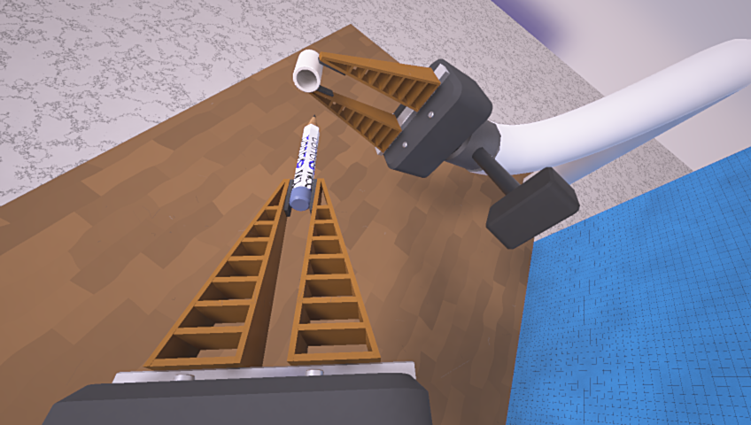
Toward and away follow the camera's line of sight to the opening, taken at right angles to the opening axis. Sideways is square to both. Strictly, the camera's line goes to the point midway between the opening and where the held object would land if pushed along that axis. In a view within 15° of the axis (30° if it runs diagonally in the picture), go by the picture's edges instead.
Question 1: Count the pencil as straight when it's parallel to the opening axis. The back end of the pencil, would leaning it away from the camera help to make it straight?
Yes
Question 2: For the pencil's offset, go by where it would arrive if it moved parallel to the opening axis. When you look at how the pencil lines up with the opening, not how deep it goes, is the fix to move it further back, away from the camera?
No
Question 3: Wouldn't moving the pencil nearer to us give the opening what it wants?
Yes
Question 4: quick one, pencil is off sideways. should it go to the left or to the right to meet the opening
to the left
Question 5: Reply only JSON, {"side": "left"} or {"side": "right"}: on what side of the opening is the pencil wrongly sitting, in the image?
{"side": "right"}
